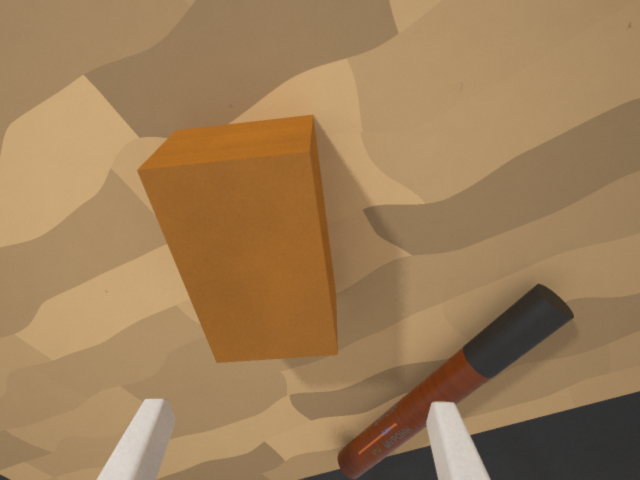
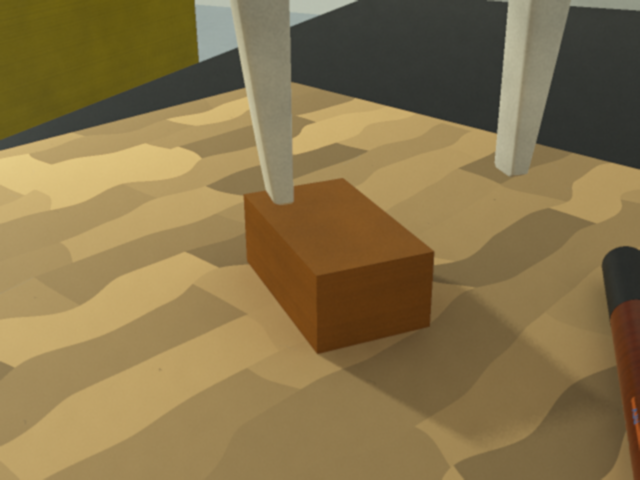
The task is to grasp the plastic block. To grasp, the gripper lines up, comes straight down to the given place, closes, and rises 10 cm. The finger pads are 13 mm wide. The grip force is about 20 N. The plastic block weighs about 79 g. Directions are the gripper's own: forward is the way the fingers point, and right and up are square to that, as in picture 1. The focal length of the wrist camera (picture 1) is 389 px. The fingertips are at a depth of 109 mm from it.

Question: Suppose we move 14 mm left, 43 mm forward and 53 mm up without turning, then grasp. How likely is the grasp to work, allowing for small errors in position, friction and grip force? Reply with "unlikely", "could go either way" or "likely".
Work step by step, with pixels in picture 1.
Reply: Open fingertips: [135, 170] and [377, 171]
Their height above the table: 9 mm
Way in: clear.
The fingers overlap it by 20 mm from their tips.
Width at the pads: 42 mm
Once gripped, the pads press on it about 5° from head-on.
Weight: about 79 g
Center of mass: [261, 248], 24 mm horizontally from the middle of where it's gripped
The pads can hold that.
Answer: likely
